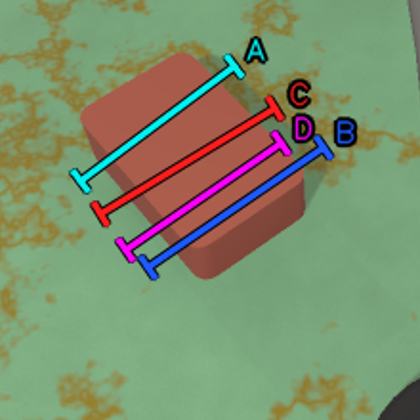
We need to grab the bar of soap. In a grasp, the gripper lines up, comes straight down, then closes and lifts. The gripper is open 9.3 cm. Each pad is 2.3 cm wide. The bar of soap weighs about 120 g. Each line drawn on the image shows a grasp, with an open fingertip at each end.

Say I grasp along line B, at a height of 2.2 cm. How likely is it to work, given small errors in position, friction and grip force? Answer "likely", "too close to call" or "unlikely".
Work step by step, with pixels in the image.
Open fingertips: [148, 267] and [323, 147]
Way in: clear.
The fingers overlap it by 0.5 cm from their tips.
Width at the pads: 5.9 cm
Once gripped, the pads press on it head-on.
Weight: about 120 g
Center of mass: [193, 162], 3.7 cm horizontally from the middle of where it's gripped
The pads can hold that.
Answer: likely
